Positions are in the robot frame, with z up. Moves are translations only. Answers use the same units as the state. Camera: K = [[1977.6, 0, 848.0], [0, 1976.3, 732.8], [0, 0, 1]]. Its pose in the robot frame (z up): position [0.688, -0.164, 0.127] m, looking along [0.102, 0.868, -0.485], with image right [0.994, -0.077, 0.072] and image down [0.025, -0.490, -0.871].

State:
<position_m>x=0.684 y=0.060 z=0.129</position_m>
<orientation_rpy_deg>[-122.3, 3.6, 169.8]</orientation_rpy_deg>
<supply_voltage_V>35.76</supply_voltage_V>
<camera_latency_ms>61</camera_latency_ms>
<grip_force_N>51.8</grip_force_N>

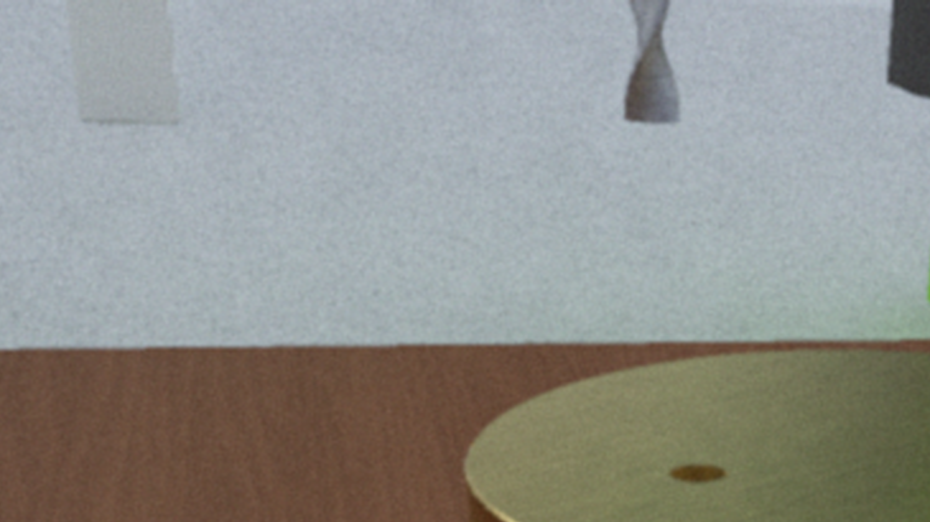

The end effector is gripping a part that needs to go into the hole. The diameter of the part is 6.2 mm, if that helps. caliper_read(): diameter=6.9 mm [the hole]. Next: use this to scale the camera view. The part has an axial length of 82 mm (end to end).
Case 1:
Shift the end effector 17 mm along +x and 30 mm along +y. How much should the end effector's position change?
x=0.017 y=0.030 z=0.000
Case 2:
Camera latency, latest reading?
61 ms
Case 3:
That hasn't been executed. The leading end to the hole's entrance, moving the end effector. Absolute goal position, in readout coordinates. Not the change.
x=0.690 y=0.059 z=0.088
